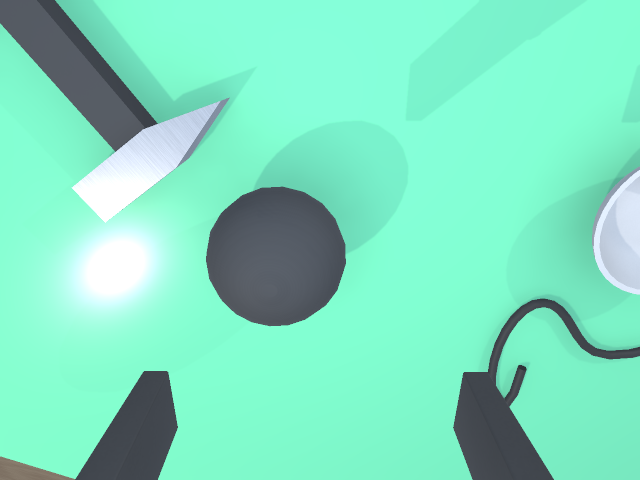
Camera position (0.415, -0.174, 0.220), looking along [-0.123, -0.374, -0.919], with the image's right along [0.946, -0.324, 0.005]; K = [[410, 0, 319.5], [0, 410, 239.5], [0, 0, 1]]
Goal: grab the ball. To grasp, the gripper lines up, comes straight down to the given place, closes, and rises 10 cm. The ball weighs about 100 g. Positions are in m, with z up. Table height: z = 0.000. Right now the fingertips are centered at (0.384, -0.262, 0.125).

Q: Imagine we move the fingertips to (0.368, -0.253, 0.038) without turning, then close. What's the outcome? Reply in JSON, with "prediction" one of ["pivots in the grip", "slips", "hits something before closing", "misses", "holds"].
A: {"prediction": "holds"}

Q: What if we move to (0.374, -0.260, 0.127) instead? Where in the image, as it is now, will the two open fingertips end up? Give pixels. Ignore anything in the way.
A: (138, 410) and (425, 410)

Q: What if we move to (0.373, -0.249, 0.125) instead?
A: (119, 380) and (412, 380)

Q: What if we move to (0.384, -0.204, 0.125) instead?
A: (66, 231) and (411, 233)

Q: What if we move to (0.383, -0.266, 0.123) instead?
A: (178, 406) and (455, 407)

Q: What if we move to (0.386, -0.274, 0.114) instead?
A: (206, 402) and (461, 402)

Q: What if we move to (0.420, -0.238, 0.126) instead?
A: (255, 305) and (574, 306)

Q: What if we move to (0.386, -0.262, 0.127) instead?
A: (178, 402) and (466, 403)
